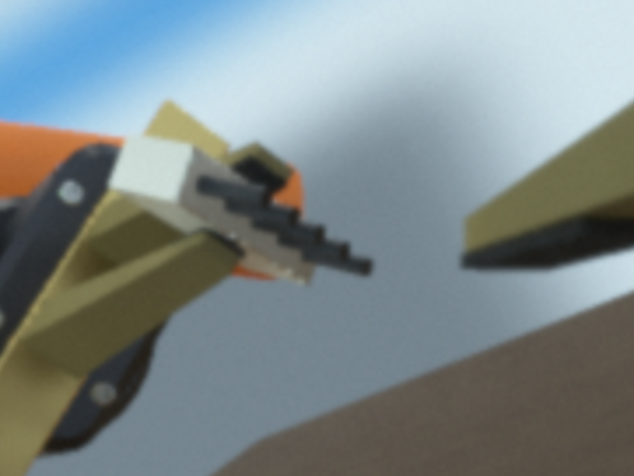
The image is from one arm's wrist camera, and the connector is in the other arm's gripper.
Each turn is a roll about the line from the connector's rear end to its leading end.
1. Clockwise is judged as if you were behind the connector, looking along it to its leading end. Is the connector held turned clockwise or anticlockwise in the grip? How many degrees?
16 degrees clockwise
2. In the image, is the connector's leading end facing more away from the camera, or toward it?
Toward
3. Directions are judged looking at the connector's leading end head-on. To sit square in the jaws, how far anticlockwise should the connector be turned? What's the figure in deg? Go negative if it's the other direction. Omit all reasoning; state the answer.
-16
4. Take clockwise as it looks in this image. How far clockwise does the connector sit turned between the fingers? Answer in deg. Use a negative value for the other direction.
-16
